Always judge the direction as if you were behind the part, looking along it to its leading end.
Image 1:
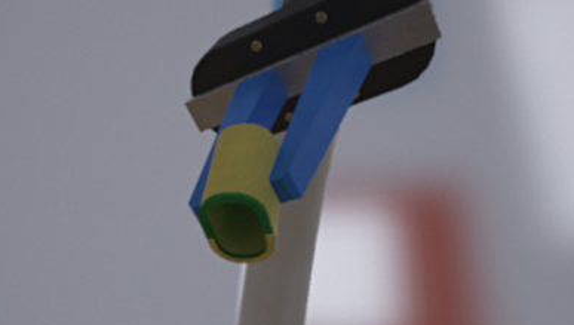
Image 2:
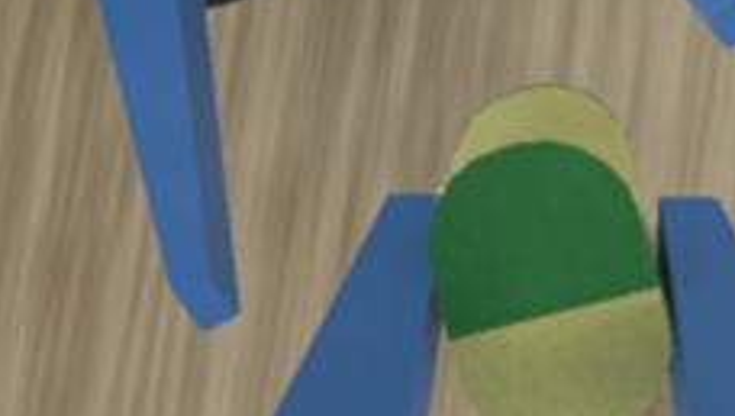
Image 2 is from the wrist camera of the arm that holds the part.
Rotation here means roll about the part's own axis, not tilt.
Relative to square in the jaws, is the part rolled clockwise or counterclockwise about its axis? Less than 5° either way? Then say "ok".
Counterclockwise
